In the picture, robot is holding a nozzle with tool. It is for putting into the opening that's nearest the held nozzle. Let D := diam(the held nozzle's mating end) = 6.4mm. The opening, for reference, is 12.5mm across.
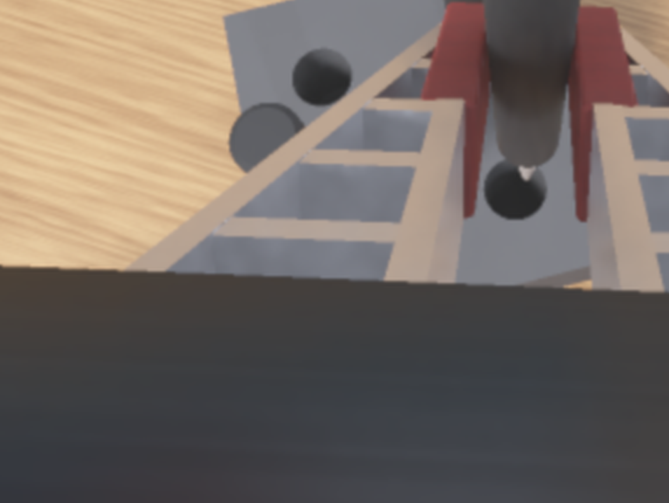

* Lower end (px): (526, 176)
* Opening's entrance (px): (515, 188)
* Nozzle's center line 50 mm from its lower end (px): (528, 99)
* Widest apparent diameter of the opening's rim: 63 px
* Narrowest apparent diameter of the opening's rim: 62 px
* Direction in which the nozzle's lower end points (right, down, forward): [0.04, 0.31, 0.95]
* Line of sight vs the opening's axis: 11°
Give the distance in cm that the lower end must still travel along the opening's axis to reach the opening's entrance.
Hard to tell when looking along the axis: about 0.20 to 2.30 cm. A side view would settle it.
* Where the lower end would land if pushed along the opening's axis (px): (526, 193)
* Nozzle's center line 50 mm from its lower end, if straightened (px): (529, 99)
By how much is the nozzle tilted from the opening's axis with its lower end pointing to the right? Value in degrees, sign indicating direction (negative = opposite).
0
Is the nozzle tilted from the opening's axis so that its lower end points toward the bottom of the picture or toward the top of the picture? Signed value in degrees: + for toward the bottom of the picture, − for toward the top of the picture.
0
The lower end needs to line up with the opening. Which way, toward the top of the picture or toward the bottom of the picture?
Up
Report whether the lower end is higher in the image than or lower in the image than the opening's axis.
Lower
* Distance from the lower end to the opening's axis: 0.23 cm
